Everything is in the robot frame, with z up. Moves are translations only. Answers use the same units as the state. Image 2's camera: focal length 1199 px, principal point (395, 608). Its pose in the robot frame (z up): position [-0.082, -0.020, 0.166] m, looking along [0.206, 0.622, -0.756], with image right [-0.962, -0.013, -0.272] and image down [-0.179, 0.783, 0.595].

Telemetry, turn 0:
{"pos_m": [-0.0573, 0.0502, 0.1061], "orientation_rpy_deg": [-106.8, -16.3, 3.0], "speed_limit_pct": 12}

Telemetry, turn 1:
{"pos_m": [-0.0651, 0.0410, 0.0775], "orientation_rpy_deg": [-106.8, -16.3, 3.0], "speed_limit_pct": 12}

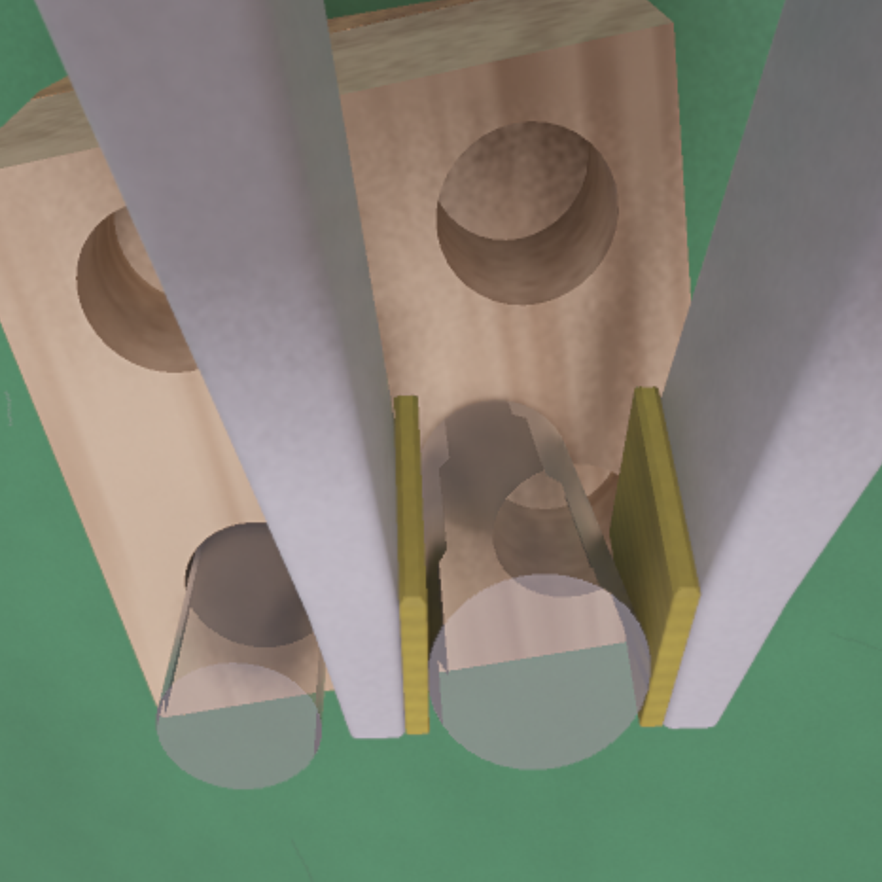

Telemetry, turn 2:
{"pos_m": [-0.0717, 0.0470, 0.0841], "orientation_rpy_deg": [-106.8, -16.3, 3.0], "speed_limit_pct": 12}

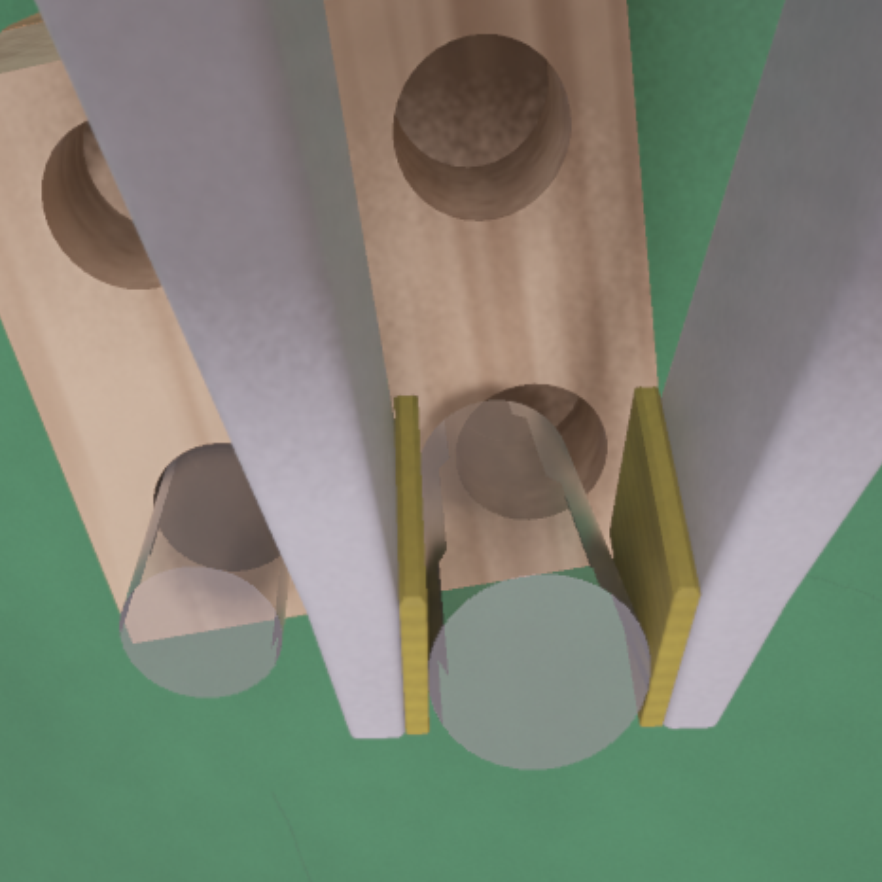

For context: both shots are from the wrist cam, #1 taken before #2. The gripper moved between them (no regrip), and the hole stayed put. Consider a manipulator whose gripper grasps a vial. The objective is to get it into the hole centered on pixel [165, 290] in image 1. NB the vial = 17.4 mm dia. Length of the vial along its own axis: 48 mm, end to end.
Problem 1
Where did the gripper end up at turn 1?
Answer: [-0.0651, 0.0410, 0.0775]
